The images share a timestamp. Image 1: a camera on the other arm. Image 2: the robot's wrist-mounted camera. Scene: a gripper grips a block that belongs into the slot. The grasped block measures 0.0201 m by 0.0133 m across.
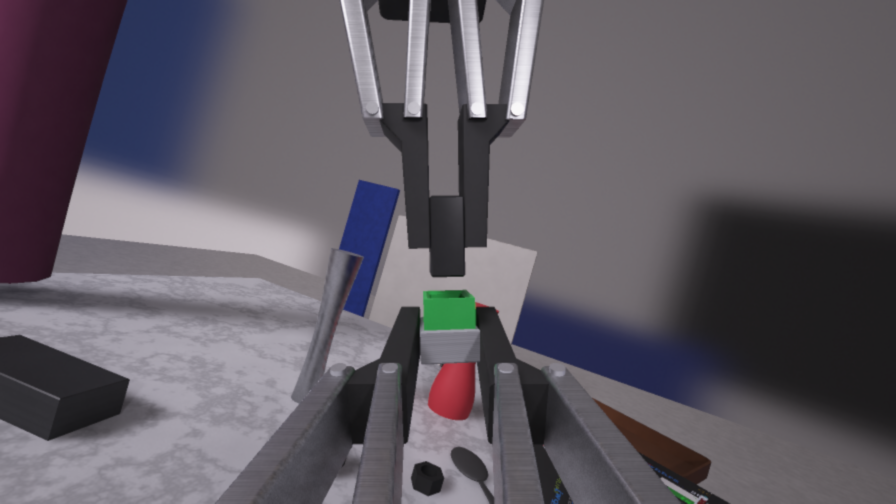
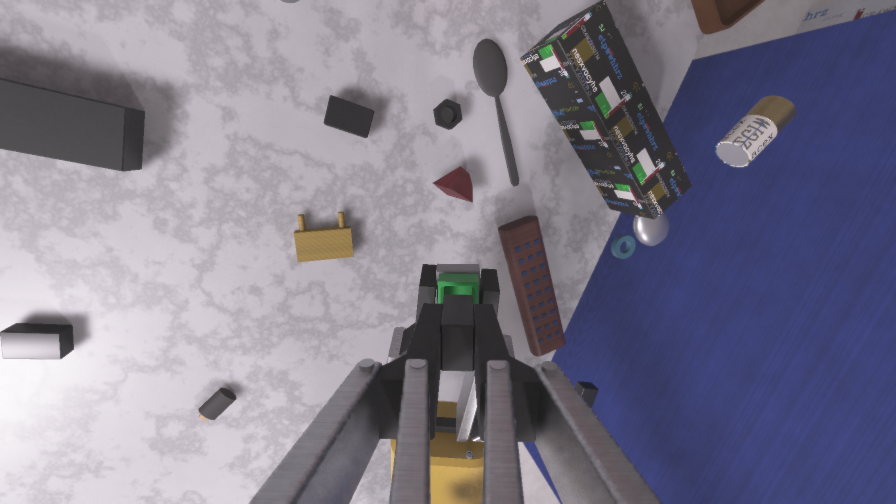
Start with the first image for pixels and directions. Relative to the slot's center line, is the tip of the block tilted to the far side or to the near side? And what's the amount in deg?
0°

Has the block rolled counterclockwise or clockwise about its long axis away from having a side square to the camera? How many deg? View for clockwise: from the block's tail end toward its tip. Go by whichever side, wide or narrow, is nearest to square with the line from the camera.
counterclockwise, 4°
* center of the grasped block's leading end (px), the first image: (446, 275)
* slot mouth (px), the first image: (446, 294)
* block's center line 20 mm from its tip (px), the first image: (445, 226)
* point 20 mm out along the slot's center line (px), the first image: (445, 245)
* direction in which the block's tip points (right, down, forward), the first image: [0.02, 1.00, 0.02]
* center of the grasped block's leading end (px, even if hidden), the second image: (457, 314)
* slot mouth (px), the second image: (457, 307)
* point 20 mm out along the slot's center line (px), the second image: (457, 326)
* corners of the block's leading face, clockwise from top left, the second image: (445, 295), (470, 295), (470, 332), (445, 331)
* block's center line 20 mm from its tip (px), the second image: (457, 335)
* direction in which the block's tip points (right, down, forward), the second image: [0.03, -0.27, 0.96]
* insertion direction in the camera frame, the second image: [0.03, -0.27, 0.96]
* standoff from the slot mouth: 7.7 mm
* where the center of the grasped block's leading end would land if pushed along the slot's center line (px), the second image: (457, 307)
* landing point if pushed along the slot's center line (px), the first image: (446, 294)
